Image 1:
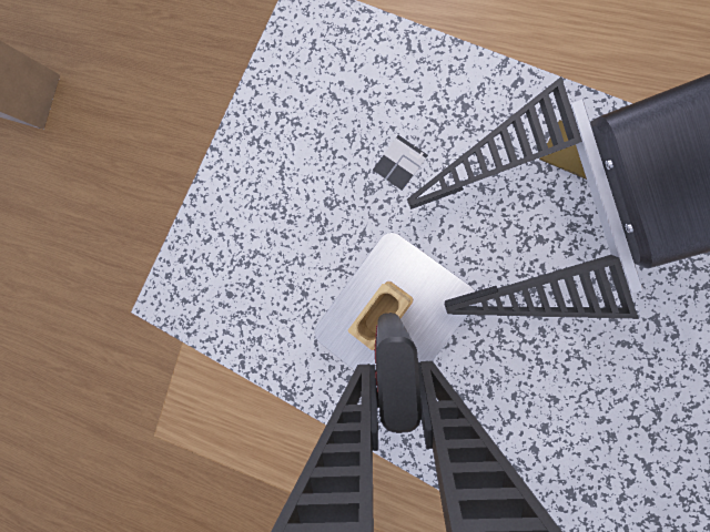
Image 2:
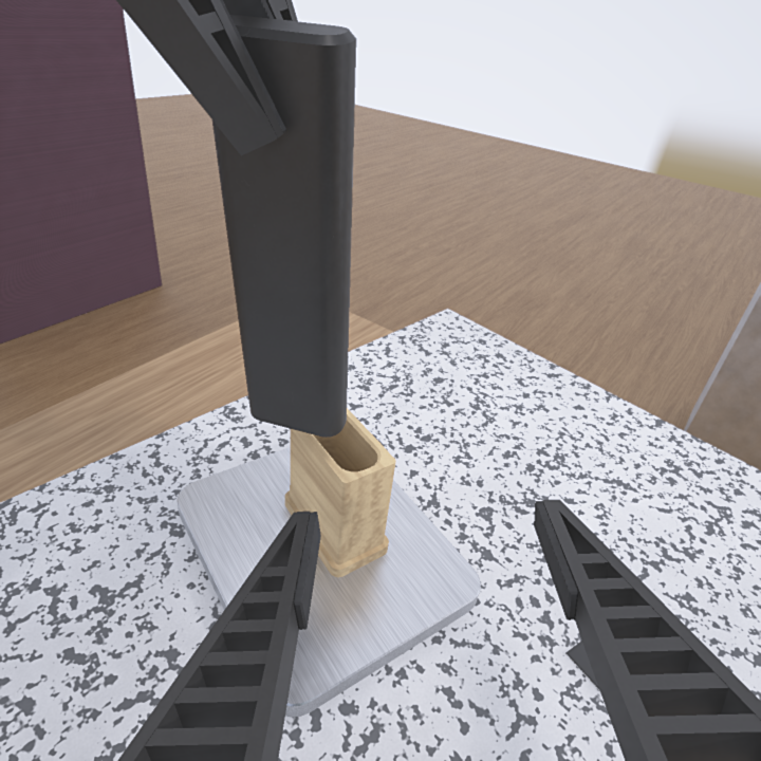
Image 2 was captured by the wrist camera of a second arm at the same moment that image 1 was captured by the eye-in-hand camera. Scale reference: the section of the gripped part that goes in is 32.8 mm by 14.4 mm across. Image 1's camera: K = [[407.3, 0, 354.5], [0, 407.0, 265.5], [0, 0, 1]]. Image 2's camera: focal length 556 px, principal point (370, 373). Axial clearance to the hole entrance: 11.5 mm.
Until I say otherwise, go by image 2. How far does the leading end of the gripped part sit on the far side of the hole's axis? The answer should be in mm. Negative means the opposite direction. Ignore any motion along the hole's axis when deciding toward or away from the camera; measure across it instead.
-3.5

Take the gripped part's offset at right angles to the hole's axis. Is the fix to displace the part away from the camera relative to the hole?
Yes

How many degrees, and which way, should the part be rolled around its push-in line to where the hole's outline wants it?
40° clockwise.

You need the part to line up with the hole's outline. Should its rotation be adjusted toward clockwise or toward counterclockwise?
It should be adjusted toward clockwise.

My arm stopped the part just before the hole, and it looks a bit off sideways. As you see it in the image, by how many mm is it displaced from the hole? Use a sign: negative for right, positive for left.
+15.1 mm

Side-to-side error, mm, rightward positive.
-15.1 mm

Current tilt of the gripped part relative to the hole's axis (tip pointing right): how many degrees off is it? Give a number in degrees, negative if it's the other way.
+2

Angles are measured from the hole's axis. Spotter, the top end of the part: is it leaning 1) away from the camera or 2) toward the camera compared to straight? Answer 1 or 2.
2

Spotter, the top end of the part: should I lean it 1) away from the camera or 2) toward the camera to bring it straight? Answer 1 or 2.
1

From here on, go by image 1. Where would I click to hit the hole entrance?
(377, 316)

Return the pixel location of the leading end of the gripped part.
(390, 339)

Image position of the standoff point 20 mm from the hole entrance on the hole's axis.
(374, 319)

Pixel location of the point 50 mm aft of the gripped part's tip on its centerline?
(392, 353)

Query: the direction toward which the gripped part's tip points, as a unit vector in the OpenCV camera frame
[0.06, 0.04, 1.00]

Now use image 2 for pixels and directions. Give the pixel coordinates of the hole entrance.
(341, 437)

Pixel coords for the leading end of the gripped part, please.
(298, 417)

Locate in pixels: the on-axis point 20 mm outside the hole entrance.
(344, 393)

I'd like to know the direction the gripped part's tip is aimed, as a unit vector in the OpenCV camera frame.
[-0.05, 0.76, 0.65]

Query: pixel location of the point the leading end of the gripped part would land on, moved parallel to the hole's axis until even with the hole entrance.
(298, 442)

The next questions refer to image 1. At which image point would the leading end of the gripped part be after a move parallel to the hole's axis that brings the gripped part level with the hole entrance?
(391, 336)
